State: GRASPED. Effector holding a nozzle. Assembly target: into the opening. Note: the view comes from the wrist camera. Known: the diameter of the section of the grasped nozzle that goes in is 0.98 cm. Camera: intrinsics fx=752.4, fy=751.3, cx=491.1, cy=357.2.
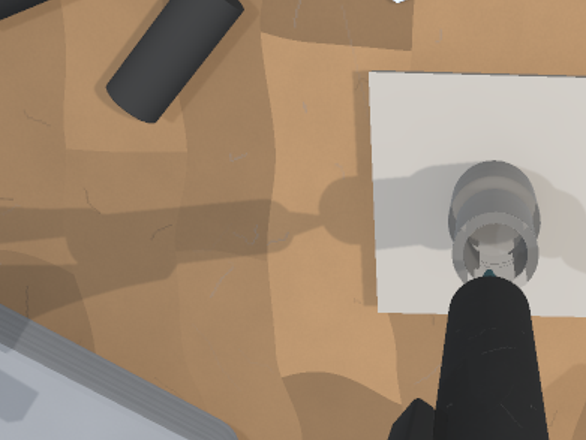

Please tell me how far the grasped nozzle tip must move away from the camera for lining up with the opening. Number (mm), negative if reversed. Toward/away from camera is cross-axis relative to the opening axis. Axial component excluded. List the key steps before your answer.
Tip at (489, 273), opening at (495, 255)
Gap along the axis ≈ 8.0 mm
Pushed straight in, it lands at (489, 262)
Its miss has a component of 7.5 px away from the camera
Scale that way ≈ 4.18 px/mm
Offset = 7.5 / 4.18 = 1.8 mm
Answer: -1.8
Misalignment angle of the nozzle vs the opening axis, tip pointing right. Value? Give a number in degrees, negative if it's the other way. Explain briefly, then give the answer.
Tip at (489, 273)
50 mm back along its center line: (489, 369)
If it were straight, that would be at (489, 368)
The difference has a component of 0.0 px right
At about 6.22 px/mm, that's 0.0 / 6.22 = 0.0 mm
Its rear end leans asin(0.0 / 50) = 0° that way
Answer: 0
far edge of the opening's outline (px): (495, 285)
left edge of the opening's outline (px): (463, 255)
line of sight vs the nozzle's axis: 18 degrees
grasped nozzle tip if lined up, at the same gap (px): (495, 265)
